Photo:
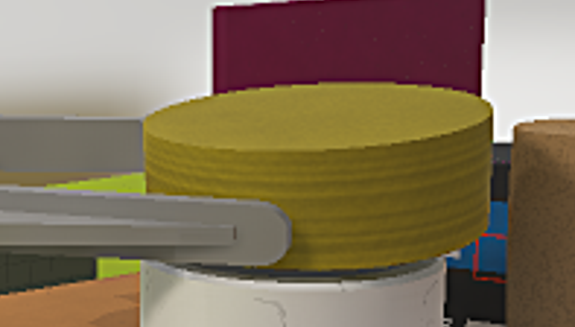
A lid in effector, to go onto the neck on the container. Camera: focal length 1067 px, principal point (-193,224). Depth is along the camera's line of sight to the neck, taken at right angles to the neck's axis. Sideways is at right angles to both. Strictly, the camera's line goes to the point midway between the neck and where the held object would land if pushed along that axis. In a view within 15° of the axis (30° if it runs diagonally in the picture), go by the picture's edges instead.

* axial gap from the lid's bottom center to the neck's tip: 4.9 mm
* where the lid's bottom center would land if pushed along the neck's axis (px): (306,245)
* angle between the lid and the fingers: 90 degrees
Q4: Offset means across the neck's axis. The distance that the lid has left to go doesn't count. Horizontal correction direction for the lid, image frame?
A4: left
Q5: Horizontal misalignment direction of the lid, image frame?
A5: right
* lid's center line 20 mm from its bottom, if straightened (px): (310,113)
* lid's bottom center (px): (307,220)
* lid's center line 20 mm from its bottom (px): (306,115)
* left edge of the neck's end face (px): (146,244)
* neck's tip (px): (285,248)
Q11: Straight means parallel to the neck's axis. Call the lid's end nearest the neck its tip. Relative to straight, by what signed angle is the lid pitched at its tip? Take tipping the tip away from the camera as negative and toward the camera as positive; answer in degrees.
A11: -5°
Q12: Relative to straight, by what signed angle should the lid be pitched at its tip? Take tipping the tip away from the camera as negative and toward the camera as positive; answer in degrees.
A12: +5°
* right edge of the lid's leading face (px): (487,218)
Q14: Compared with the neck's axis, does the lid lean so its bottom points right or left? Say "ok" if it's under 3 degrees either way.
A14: ok
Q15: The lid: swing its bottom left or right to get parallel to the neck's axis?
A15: left
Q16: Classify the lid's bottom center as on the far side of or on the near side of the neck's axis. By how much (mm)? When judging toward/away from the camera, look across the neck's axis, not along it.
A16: Unclear from this view: somewhere between 1.0 mm to the near side and 9.0 mm to the far side. A closer look or another angle would help.
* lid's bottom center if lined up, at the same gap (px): (285,223)
